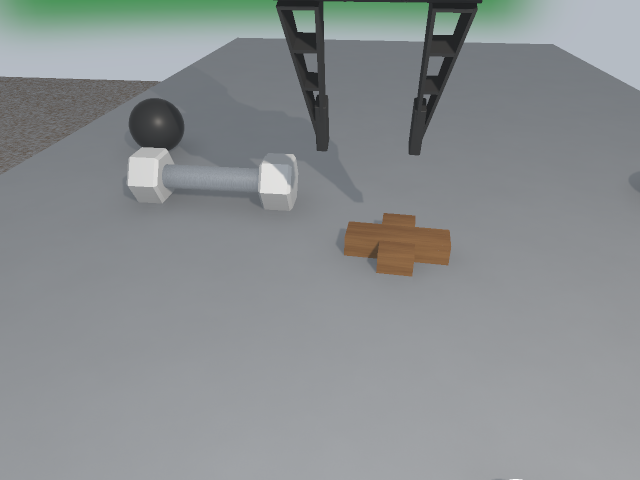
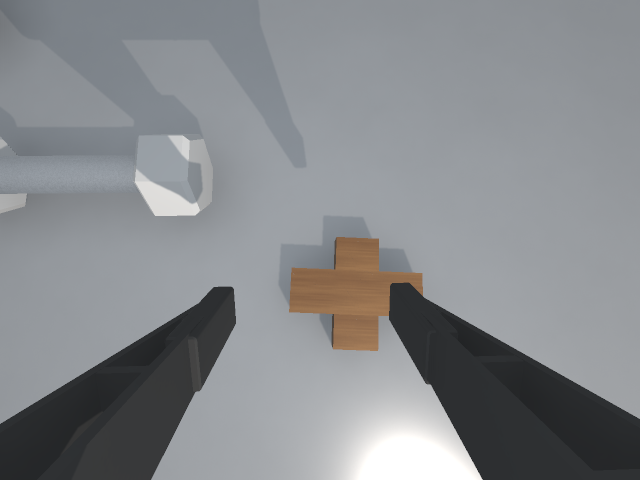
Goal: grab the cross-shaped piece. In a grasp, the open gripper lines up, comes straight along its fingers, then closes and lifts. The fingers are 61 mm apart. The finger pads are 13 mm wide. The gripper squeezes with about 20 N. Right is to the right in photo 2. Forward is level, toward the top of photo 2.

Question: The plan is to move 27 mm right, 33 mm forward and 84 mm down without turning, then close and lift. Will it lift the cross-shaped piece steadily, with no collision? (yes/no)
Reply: yes

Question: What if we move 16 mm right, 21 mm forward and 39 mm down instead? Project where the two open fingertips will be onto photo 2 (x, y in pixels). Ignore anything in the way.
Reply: [286, 261] and [399, 259]

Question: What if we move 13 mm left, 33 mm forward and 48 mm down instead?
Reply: [237, 242] and [344, 240]

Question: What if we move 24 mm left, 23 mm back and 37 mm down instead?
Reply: [203, 348] and [324, 345]

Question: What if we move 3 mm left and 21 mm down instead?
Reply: [240, 303] and [371, 300]

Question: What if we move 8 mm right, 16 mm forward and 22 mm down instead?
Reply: [264, 268] and [392, 266]

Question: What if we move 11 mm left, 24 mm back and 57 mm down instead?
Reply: [239, 343] and [347, 340]

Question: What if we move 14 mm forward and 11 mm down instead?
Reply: [243, 271] and [381, 269]
